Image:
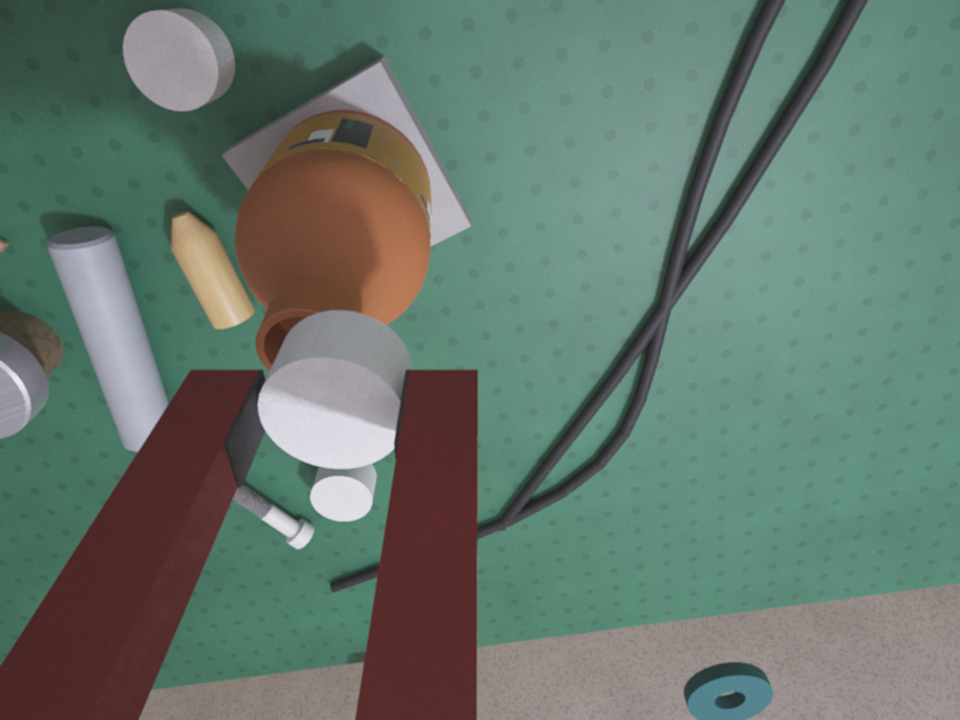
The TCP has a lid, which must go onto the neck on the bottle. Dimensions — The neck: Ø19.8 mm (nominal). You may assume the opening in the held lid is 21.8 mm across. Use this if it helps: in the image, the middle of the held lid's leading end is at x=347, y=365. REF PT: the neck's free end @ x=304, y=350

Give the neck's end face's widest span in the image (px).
99
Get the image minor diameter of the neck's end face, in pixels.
77
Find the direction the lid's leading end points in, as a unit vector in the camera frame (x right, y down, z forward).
[0.00, -0.58, 0.82]
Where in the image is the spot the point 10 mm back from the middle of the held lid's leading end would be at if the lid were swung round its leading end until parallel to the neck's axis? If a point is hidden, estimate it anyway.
x=341, y=396
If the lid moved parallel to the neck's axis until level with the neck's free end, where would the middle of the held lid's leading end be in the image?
x=350, y=350
